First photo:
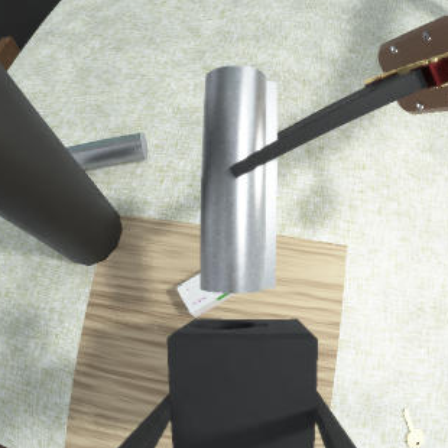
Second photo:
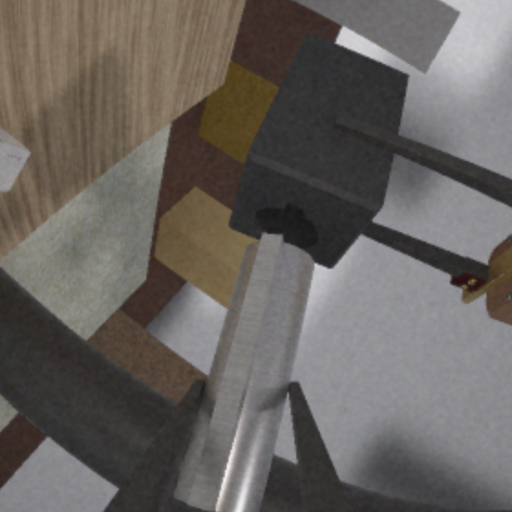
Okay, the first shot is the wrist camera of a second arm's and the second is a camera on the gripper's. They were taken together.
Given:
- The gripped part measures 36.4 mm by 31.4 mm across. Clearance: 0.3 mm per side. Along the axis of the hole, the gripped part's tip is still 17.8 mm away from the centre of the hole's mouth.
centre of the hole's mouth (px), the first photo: (222, 324)
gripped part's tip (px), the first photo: (232, 288)
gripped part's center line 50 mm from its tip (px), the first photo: (233, 185)
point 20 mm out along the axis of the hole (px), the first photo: (222, 284)
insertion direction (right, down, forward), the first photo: [0.00, 1.00, -0.03]
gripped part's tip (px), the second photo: (279, 259)
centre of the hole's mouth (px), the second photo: (285, 230)
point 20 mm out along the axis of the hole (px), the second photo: (271, 266)
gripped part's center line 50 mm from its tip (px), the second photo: (252, 369)
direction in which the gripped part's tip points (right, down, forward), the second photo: [0.23, -0.82, 0.52]
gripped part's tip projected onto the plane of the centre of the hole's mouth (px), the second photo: (291, 227)
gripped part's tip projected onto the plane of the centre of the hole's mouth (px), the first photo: (232, 325)
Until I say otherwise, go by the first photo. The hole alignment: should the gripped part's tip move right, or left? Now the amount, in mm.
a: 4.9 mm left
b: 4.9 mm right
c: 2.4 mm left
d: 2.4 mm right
a
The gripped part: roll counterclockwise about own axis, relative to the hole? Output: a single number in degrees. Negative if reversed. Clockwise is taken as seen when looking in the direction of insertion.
21.3
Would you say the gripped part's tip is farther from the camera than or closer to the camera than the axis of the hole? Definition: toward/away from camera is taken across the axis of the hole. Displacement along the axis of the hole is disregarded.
closer
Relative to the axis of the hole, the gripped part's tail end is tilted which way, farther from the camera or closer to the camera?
closer
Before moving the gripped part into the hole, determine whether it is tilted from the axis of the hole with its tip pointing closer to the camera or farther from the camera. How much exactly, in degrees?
farther, 6.0 deg
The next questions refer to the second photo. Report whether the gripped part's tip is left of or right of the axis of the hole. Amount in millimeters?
right, 2.2 mm
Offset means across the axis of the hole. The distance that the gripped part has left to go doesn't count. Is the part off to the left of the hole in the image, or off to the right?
It's off to the right.
